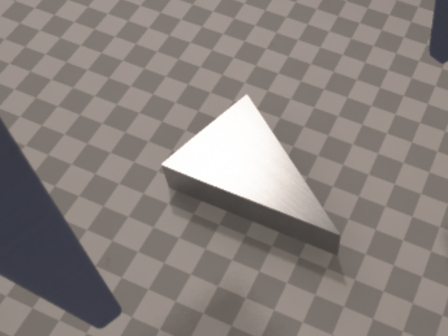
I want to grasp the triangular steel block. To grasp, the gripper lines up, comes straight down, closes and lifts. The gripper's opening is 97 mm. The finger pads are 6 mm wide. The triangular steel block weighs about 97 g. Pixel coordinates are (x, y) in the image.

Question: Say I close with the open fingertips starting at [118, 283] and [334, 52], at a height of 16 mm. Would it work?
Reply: No.
